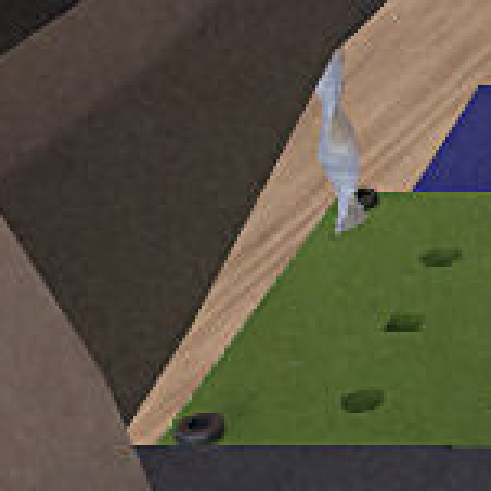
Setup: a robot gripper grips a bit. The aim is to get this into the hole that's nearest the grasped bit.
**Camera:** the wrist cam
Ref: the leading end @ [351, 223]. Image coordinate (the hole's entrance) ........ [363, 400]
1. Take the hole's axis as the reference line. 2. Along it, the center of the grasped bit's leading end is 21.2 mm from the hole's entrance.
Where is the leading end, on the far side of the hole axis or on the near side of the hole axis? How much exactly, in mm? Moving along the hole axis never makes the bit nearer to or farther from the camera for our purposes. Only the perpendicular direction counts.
far side, 2 mm

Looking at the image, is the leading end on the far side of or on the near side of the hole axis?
far side

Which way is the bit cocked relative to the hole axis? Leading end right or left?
right

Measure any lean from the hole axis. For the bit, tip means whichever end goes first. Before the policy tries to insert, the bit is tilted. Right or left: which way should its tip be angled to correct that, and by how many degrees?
Left, 3 degrees
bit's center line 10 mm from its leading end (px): [337, 142]
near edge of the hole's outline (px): [364, 411]
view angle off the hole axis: 59°
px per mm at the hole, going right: 9.2
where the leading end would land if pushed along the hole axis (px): [367, 388]
